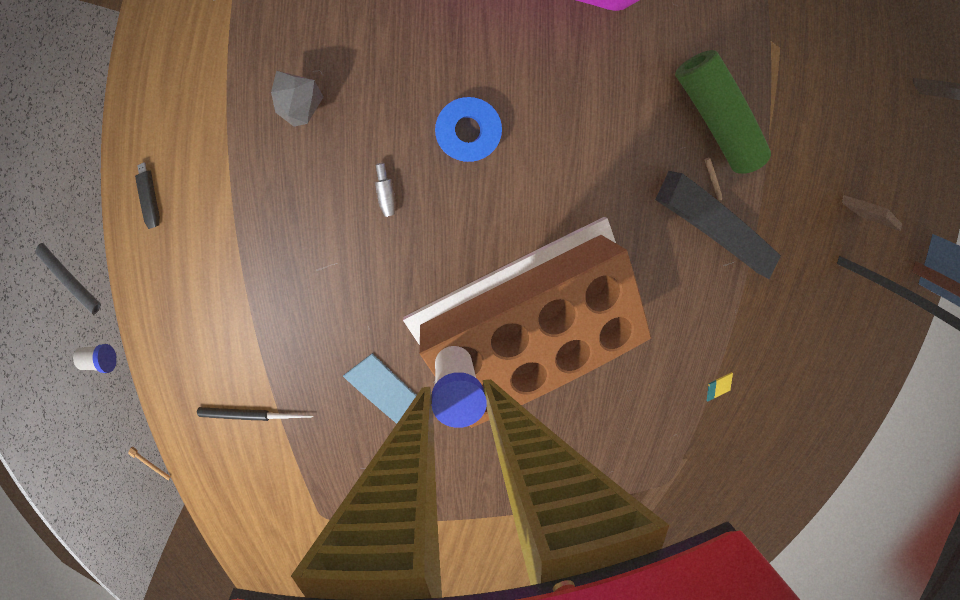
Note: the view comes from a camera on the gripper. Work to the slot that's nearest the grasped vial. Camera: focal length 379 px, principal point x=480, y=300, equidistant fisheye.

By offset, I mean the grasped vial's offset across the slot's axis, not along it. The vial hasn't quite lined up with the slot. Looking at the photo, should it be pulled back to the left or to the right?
It should be pulled back to the right.
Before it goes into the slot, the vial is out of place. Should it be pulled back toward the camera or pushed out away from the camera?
Pushed out
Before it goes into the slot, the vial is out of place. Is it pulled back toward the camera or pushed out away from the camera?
Pulled back
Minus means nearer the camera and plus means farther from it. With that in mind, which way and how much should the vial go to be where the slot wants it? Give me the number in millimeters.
+3 mm
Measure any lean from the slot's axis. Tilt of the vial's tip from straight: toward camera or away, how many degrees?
Away, 8°
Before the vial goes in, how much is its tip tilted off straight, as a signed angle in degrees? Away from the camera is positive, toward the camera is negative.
+8°
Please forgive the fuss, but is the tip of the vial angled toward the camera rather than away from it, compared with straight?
No
